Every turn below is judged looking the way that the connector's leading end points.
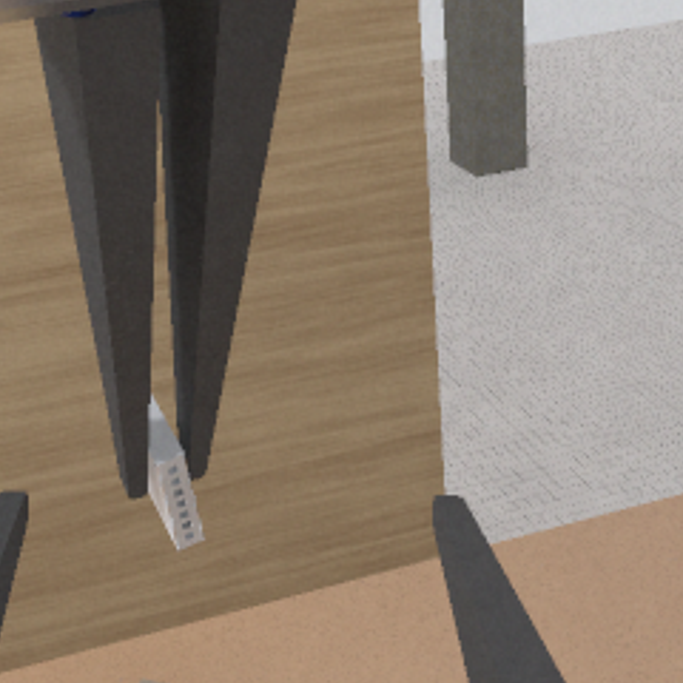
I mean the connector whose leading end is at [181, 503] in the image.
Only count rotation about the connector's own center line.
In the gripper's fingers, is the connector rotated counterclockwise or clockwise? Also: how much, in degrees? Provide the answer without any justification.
Clockwise, 8.1°
